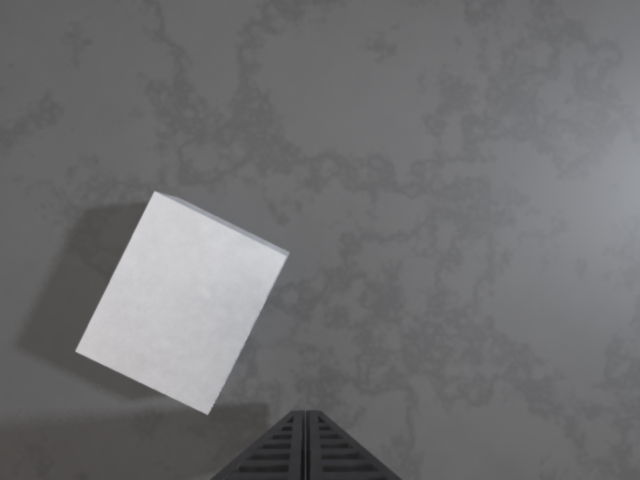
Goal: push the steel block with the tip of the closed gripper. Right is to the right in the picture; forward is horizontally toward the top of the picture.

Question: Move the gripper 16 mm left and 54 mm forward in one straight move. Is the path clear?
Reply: No.

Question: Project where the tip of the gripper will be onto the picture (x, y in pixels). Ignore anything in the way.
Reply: (258, 274)

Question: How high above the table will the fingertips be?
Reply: 16 mm
